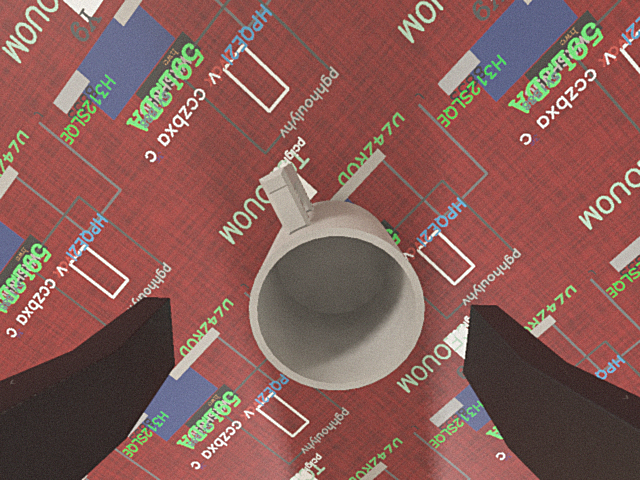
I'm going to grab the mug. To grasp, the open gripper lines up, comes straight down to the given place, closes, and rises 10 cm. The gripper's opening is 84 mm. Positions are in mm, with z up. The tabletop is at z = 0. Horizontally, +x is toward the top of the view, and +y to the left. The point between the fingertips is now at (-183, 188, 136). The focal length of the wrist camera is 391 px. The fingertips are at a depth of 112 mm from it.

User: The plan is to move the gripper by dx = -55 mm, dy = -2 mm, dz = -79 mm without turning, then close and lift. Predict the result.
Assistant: It slips out as the fingers close.

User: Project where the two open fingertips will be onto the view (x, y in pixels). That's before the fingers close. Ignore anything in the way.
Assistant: (243, 358) and (406, 361)
